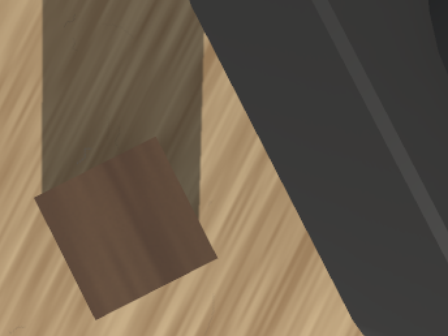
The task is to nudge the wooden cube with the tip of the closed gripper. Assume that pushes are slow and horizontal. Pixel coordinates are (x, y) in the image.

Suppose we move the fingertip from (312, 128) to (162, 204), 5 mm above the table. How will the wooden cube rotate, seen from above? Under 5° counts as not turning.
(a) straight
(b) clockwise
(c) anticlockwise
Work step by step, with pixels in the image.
In the image, it goes mostly left.
The center of mass is at (122, 227).
The push's line passes through the center of mass.
Pushing left, through the center of mass, slides it with almost no turn.
Answer: a
